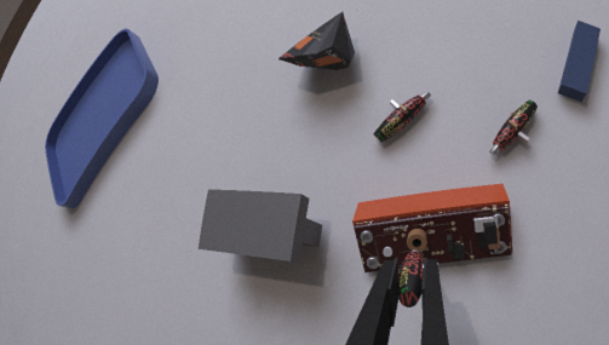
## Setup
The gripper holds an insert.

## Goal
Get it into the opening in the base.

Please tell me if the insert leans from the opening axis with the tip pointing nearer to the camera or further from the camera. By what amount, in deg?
0°
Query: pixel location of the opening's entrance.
(416, 243)
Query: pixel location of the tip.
(415, 253)
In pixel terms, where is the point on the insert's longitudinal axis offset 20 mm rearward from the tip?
(411, 276)
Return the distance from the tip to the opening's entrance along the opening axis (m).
0.011 m
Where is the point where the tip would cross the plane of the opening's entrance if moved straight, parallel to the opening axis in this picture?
(416, 243)
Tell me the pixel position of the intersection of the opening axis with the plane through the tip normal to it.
(415, 253)
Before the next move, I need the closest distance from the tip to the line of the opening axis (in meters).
0.000 m
